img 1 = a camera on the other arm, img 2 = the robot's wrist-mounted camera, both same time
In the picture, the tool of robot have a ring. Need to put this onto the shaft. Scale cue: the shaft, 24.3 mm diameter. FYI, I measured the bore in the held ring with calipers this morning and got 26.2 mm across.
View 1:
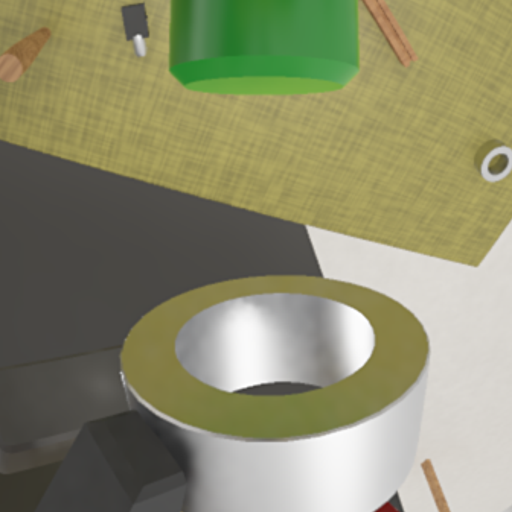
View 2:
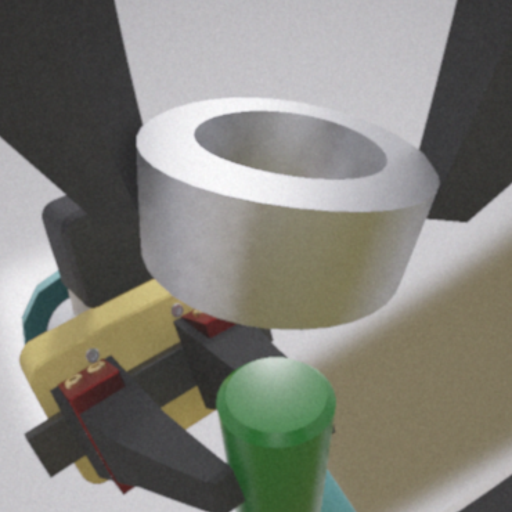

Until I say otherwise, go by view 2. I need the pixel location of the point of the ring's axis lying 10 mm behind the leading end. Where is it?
[284, 183]
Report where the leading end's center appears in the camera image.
[274, 240]
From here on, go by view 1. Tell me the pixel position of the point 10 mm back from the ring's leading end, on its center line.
[277, 395]
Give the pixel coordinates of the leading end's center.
[274, 336]
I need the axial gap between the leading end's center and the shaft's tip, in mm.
32.4
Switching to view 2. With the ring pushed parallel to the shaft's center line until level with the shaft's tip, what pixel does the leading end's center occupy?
[275, 384]
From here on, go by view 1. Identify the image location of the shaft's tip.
[264, 87]
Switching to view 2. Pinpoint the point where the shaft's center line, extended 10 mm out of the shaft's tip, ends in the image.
[275, 355]
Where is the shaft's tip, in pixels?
[276, 392]
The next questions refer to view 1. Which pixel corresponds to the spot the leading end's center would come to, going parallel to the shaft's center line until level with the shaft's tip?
[274, 85]
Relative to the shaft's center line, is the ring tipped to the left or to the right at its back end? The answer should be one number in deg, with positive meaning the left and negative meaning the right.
-2
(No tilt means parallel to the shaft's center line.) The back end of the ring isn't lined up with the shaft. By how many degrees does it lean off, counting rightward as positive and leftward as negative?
+2°
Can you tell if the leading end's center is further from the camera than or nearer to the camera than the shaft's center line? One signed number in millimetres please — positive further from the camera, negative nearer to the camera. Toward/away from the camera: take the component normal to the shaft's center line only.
-1.7
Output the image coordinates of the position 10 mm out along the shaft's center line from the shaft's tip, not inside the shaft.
[264, 165]
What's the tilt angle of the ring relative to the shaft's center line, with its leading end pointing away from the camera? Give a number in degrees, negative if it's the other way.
-9
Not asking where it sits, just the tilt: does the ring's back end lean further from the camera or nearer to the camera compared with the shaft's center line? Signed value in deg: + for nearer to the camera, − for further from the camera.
-9
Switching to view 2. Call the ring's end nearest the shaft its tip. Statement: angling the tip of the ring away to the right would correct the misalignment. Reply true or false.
true
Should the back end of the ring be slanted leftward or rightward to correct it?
It should be slanted leftward.
